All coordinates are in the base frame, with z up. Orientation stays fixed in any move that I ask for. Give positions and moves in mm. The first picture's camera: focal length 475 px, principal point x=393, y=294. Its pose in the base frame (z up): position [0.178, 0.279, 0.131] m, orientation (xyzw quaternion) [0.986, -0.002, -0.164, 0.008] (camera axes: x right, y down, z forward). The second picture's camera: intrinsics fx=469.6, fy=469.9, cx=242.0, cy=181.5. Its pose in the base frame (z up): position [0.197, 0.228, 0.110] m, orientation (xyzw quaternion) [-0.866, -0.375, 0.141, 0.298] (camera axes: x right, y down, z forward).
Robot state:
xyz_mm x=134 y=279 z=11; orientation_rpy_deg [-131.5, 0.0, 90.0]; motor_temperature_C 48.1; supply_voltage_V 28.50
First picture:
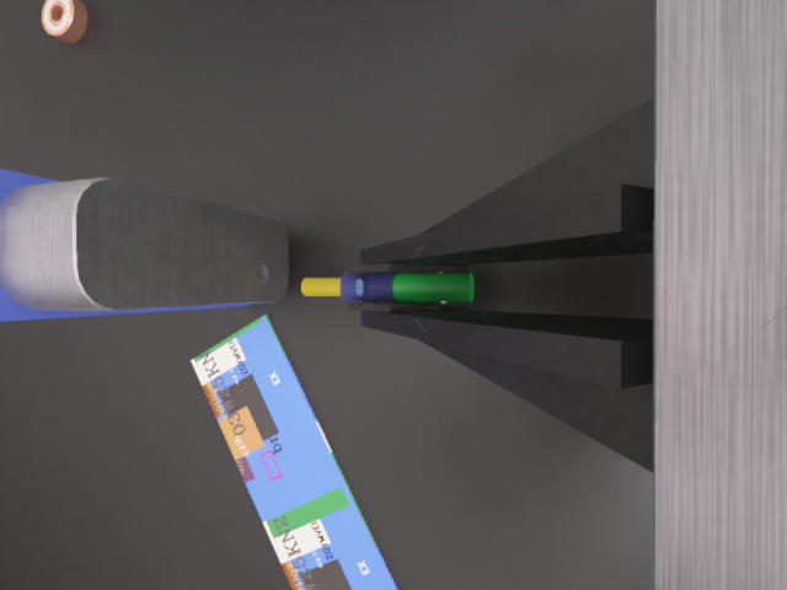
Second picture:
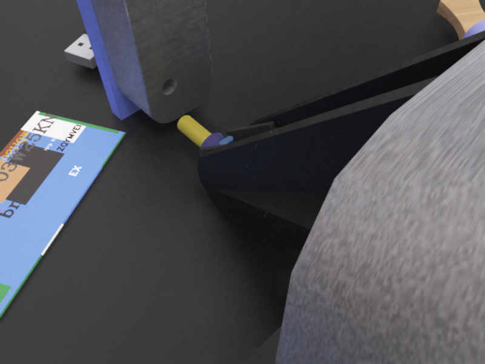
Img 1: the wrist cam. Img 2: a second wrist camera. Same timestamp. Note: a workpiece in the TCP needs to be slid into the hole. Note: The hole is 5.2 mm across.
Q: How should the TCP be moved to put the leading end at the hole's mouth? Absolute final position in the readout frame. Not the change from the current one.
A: x=124 y=283 z=16
